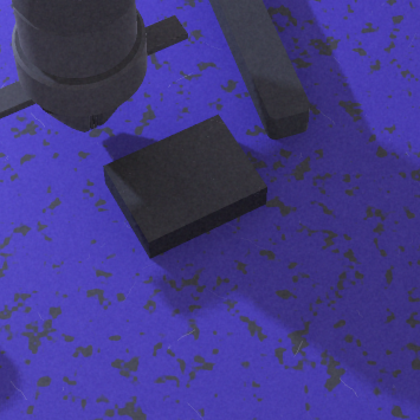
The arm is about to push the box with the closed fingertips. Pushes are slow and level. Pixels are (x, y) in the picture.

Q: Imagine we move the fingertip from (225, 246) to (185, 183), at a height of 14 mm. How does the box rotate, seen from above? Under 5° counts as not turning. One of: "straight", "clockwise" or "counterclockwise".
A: straight

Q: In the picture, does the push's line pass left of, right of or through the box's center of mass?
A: Through it

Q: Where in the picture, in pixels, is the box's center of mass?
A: (184, 185)

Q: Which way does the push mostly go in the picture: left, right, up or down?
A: up
